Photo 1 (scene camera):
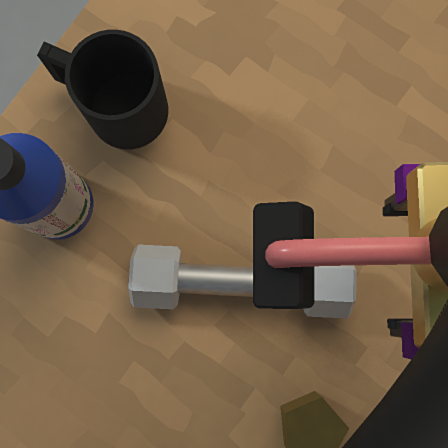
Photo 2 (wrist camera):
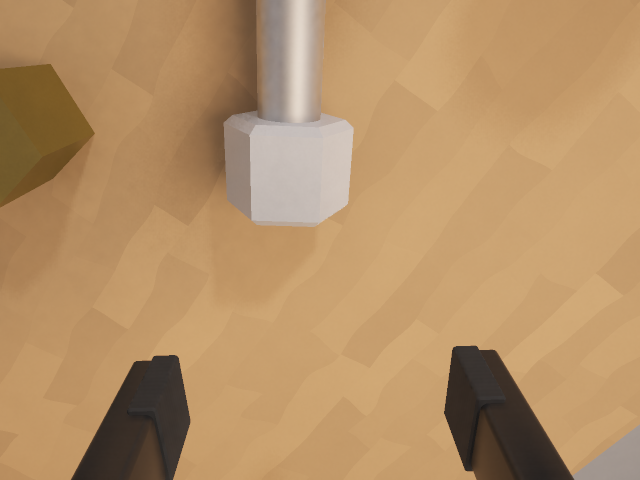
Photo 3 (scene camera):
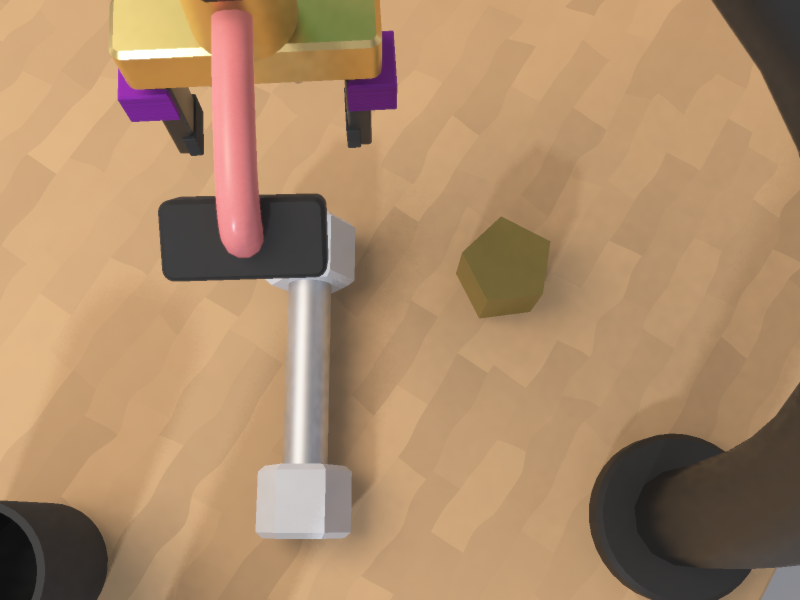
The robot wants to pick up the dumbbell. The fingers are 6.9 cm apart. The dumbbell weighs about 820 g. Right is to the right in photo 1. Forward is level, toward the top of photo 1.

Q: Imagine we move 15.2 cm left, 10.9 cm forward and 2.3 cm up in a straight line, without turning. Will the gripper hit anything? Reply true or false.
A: false
